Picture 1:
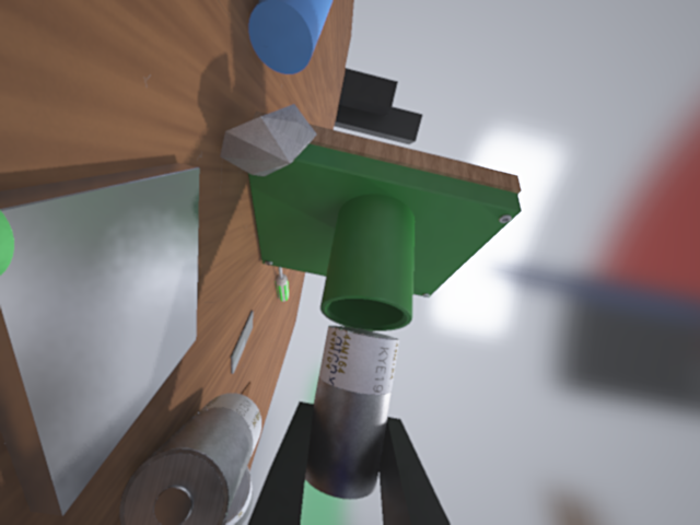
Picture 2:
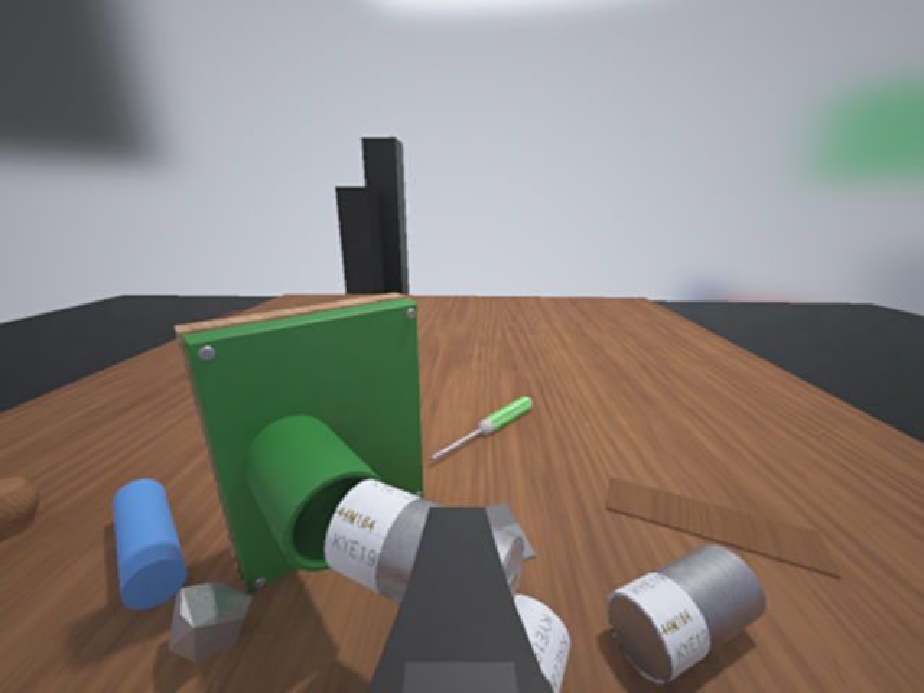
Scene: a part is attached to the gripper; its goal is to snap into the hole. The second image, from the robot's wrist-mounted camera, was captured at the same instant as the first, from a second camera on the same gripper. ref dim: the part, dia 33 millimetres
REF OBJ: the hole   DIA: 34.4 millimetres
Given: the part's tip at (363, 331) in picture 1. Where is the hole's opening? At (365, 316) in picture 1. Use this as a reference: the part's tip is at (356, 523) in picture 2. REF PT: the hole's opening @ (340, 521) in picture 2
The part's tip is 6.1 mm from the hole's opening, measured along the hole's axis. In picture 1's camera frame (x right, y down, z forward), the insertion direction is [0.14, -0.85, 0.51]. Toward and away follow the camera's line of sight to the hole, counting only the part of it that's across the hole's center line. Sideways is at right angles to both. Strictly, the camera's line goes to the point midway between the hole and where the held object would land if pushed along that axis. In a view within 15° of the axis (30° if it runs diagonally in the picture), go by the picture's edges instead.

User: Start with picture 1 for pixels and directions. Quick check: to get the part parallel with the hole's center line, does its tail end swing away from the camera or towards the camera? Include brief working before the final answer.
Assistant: If it were straight, the part would be seen about 72° from end-on
It's seen about 94° from end-on
Its tail end leans 94 - 72 = 22° away from the camera, so its tip points towards the camera
=> towards
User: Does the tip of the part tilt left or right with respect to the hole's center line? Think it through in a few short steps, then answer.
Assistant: Tip at (363, 331)
50 mm back along its center line: (343, 447)
If it were straight, that would be at (349, 461)
The difference has a component of 7.8 px left
At about 2.48 px/mm, that's 7.8 / 2.48 = 3.1 mm
Its tail end leans asin(3.1 / 50) = 4° that way, so its tip points right
=> right
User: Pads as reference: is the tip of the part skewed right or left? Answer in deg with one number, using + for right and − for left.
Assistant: -1
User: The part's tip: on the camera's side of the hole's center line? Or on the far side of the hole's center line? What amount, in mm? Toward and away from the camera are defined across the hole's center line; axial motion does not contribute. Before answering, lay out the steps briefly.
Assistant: Picture 1: tip at (363, 331), hole at (365, 316)
Picture 2: tip at (356, 523), hole at (340, 521)
Let g be the gap along the axis, d the offset away from picture 1's camera, and s the offset to the right in picture 1
s ≈ 0.0 mm
In picture 1 it looks 7.2 mm out along the axis: 0.93 g + 0.36 d = 7.2
In picture 2 it looks 4.1 mm across the axis (right is positive): 0.99 d + 0.17 s = 4.1
Solving: g = 6.1 mm, d = 4.1 mm
=> far side, 4.1 mm
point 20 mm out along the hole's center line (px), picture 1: (360, 360)
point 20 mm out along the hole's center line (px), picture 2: (364, 554)
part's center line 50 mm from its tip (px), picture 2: (475, 576)
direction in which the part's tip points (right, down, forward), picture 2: [-0.89, -0.15, 0.44]
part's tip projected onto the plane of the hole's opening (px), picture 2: (349, 514)
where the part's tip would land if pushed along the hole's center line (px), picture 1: (364, 319)
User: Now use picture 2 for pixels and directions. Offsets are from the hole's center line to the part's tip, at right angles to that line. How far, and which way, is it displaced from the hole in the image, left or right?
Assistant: 4.1 mm right
